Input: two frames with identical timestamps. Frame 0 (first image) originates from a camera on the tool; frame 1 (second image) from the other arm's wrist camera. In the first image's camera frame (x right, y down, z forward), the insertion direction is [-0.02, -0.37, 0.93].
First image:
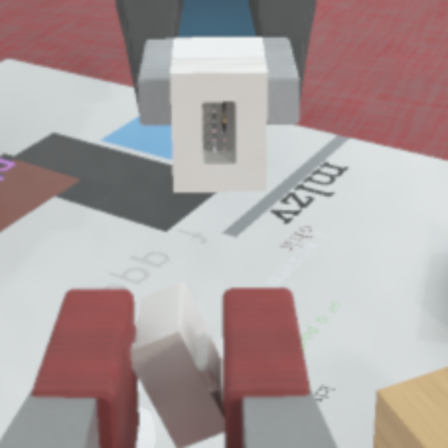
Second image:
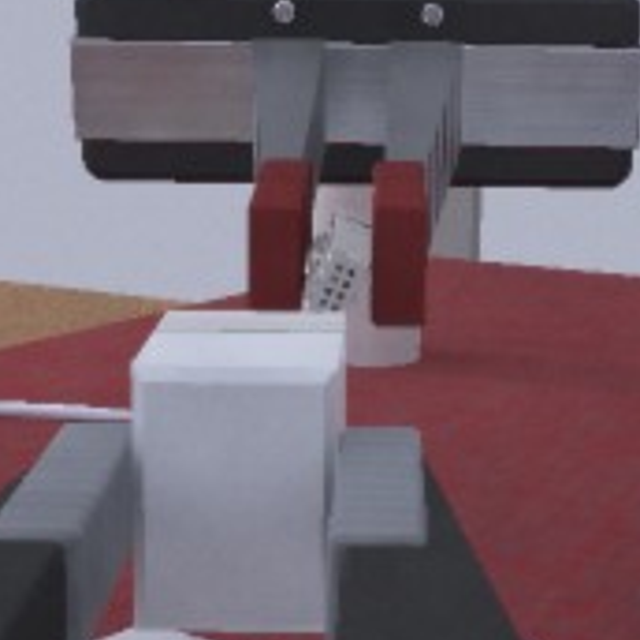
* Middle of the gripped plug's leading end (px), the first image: (182, 329)
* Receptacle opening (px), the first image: (219, 133)
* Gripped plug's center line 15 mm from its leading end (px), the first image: (178, 380)
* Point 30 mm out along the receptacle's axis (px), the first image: (220, 200)
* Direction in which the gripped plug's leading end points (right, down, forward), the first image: [-0.02, -0.23, 0.97]
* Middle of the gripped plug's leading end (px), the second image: (334, 293)
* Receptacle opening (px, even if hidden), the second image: (256, 428)
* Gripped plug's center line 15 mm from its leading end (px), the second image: (338, 261)
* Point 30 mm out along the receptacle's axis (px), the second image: (277, 358)
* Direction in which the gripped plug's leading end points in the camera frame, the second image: [0.00, 0.31, -0.95]
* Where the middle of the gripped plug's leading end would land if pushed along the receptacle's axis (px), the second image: (310, 429)
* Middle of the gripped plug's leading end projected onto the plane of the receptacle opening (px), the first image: (190, 134)
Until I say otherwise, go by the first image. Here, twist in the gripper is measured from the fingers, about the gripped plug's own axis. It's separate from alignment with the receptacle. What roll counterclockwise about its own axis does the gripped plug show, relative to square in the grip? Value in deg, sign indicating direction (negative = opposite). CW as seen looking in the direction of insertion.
24
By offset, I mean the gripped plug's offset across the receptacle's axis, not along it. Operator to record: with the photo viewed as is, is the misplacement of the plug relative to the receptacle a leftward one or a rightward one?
Leftward
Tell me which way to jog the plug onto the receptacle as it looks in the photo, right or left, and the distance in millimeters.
Right, 5.6 millimeters
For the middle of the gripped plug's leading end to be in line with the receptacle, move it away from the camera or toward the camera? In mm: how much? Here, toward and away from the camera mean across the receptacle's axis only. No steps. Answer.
Toward, 0.2 mm
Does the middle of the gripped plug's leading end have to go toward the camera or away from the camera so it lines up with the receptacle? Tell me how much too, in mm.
Toward, 0.2 mm
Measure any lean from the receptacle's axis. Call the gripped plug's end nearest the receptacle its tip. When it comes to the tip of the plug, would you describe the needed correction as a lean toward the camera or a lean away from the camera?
Toward
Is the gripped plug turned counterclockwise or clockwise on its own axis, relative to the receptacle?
Counterclockwise
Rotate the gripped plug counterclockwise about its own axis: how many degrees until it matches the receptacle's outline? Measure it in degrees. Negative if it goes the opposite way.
-24
